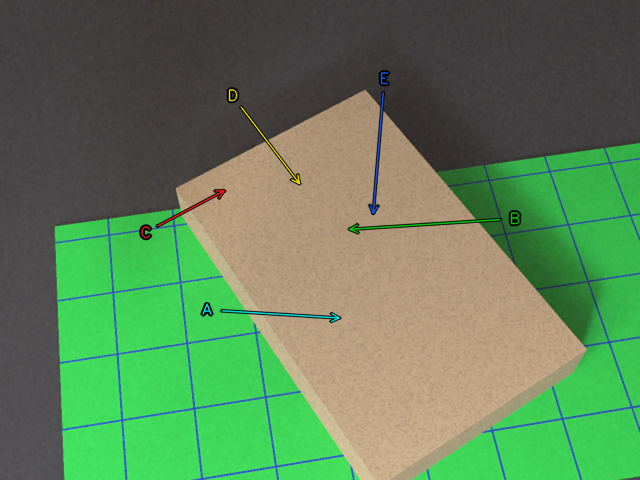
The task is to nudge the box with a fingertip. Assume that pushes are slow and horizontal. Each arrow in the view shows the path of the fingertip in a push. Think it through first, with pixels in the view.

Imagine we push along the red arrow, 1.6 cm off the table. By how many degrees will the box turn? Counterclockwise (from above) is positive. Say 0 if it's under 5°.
Center of mass: (370, 278)
Path: (157, 226) to (224, 190)
Looking along the push, its line passes 10.1 cm left of the center of mass.
Pushing on the left turns it clockwise.
Answer: -12
